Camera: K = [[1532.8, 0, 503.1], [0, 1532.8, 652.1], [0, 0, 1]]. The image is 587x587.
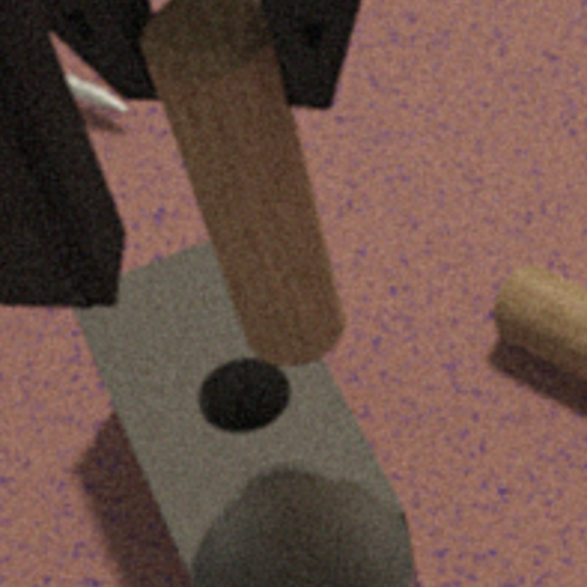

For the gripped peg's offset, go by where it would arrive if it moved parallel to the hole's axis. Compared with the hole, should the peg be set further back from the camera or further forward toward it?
Further back

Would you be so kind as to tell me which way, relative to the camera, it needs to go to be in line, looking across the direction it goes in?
Away from the camera

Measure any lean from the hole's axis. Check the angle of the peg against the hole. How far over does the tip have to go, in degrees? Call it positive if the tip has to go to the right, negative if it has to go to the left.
-2°

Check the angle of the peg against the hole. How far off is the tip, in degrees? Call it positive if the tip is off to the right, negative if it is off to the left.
+2°

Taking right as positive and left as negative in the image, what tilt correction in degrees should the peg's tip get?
-2°

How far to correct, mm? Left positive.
10.4 mm

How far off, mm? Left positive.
-10.4 mm
